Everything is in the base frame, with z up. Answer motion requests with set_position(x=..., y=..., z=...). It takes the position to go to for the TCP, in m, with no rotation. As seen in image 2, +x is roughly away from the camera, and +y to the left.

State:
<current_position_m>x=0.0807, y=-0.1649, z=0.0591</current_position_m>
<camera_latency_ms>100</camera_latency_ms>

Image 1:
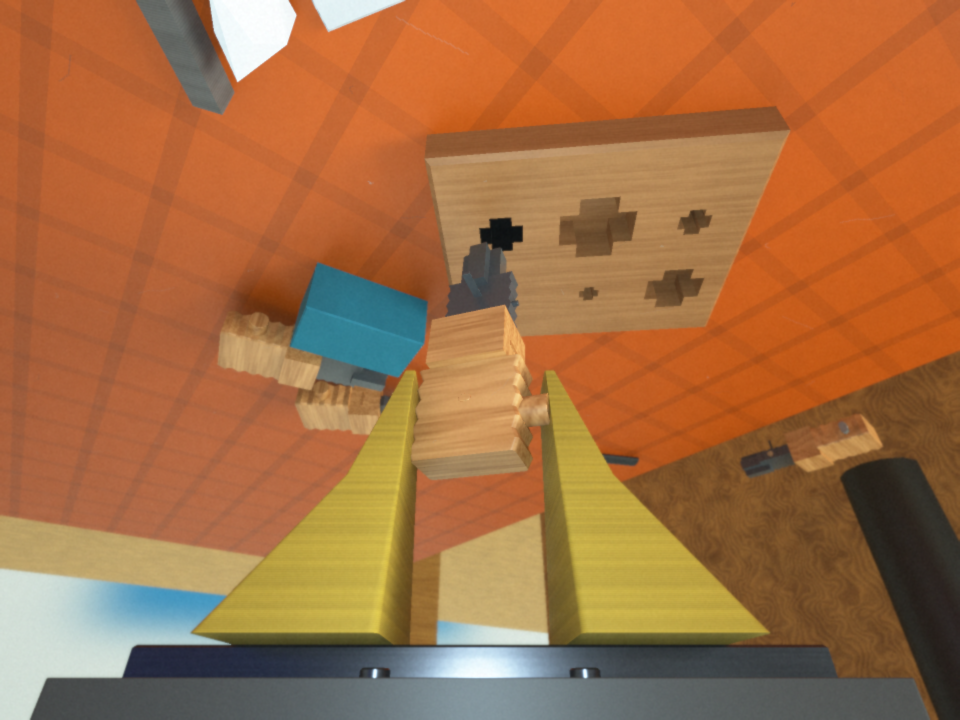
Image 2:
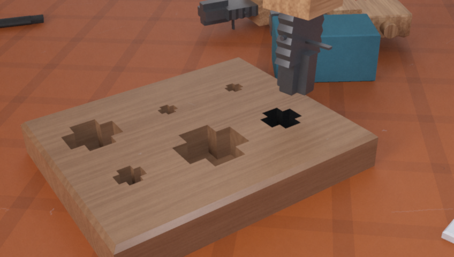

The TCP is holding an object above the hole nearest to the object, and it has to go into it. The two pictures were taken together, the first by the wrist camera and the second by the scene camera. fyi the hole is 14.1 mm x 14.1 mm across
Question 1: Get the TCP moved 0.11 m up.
set_position(x=0.0807, y=-0.1649, z=0.1691)
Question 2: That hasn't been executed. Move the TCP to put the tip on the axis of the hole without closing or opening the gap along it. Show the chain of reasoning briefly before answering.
Now at x=0.0807, y=-0.1649, z=0.0591
Move by x=-0.0021, y=0.0050, z=0.0000
x: 0.0807 - 0.0021 = 0.0786
y: -0.1649 + 0.0050 = -0.1599
z: 0.0591 + 0.0000 = 0.0591
=> set_position(x=0.0786, y=-0.1599, z=0.0591)
